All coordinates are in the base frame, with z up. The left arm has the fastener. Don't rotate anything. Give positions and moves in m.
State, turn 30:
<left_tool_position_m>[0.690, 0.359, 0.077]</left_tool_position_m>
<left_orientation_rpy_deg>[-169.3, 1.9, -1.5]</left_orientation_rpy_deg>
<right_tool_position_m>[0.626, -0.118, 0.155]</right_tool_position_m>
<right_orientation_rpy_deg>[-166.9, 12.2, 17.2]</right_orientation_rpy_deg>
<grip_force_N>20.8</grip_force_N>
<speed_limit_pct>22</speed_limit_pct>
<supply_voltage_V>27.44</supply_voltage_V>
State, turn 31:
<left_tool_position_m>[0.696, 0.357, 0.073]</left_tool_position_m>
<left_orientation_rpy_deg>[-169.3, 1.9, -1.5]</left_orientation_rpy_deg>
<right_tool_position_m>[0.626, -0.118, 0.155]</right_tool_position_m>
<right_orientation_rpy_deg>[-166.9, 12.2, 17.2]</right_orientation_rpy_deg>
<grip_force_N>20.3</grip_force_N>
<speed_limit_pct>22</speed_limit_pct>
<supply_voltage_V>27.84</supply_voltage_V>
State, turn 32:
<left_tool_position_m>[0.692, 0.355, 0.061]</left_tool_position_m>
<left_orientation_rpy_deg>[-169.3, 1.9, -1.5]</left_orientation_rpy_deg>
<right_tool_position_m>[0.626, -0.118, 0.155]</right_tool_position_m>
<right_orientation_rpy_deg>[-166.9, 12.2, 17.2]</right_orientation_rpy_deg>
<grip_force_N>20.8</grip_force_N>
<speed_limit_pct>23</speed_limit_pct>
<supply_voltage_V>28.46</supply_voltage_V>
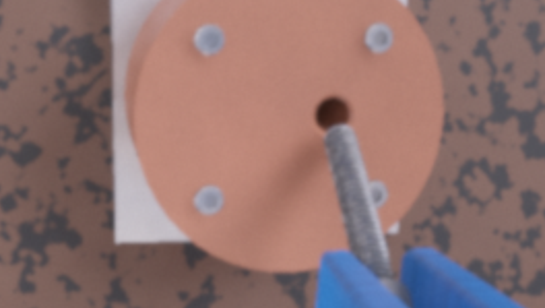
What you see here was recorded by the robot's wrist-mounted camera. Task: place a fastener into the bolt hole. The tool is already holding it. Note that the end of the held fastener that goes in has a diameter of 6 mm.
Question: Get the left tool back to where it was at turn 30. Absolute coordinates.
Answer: [0.690, 0.359, 0.077]
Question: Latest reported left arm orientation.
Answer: [-169.3, 1.9, -1.5]
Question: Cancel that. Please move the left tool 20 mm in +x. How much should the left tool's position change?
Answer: [0.020, 0.000, 0.000]
